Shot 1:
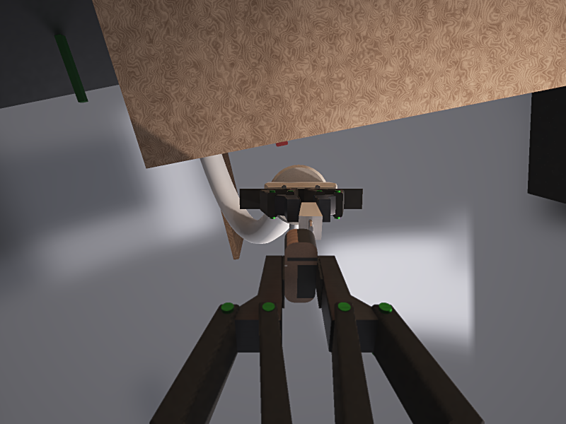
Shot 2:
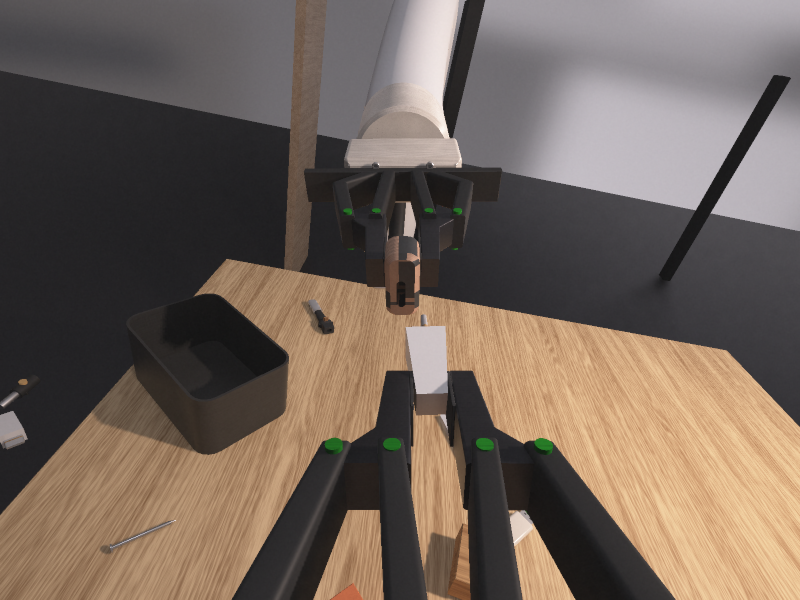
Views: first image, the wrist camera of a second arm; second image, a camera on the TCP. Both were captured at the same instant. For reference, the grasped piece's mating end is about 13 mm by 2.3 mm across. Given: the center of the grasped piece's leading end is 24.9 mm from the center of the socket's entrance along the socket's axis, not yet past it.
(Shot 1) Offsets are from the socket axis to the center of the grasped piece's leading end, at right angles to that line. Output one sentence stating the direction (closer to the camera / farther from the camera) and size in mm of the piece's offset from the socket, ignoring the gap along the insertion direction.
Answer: The piece is 5.2 mm farther from the camera.

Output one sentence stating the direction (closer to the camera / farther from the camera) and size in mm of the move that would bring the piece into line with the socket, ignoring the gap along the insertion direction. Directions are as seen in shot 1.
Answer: Move it 5.2 mm closer to the camera.

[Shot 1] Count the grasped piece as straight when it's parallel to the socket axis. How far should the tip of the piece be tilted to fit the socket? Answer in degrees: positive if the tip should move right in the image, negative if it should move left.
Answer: +2.2°

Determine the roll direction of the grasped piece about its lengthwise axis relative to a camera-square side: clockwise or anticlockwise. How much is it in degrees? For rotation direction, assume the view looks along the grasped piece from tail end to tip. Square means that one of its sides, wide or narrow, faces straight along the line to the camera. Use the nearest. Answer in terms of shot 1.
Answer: Anticlockwise, 6.9°
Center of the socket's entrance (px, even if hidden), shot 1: (297,251)
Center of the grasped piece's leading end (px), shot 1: (310,235)
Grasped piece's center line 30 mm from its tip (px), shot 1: (308,214)
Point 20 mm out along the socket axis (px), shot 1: (296,233)
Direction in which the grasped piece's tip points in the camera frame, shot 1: [-0.04, 0.41, -0.91]
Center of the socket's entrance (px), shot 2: (401,294)
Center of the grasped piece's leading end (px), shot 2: (423,325)
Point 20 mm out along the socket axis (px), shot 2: (400,324)
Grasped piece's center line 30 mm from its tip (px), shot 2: (429,384)
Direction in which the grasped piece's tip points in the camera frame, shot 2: [-0.03, -0.64, 0.77]
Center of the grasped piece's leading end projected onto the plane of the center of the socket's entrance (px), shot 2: (421,287)
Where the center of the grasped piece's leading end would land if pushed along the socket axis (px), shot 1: (314,257)
